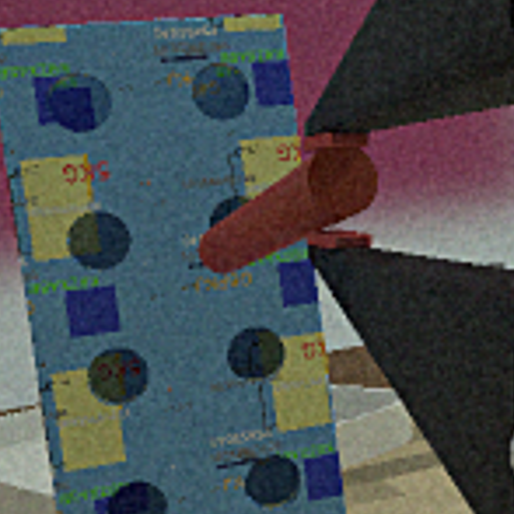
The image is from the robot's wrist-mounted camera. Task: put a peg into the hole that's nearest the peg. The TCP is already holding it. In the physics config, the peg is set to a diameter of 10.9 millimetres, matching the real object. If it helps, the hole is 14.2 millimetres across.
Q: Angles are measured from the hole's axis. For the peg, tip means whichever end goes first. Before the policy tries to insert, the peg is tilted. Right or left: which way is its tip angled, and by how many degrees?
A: Left, 8 degrees
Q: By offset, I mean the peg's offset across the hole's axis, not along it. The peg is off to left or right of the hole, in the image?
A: Left
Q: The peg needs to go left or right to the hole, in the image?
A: Right
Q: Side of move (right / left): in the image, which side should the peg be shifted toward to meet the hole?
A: Right
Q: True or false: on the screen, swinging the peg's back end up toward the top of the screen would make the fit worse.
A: True
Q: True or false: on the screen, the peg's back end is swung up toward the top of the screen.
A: True
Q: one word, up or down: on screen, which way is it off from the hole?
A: down
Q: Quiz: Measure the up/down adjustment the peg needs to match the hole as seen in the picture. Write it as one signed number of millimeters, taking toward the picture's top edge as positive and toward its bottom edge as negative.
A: +6.1 mm
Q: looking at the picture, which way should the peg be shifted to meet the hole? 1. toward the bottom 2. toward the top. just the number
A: 2
